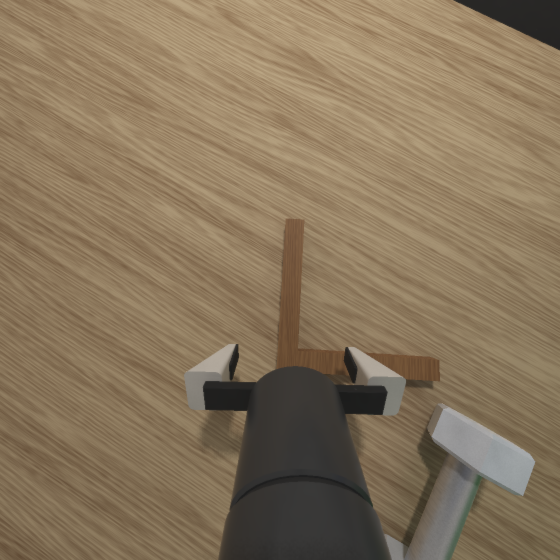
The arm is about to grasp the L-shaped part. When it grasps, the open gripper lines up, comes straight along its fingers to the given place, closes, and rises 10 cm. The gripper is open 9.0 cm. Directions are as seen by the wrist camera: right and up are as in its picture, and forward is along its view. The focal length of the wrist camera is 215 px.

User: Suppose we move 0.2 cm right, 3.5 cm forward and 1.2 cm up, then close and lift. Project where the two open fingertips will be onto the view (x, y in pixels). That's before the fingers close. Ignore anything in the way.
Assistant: [246, 327] and [335, 329]

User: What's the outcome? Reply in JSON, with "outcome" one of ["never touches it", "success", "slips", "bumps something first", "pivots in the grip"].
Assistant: {"outcome": "success"}
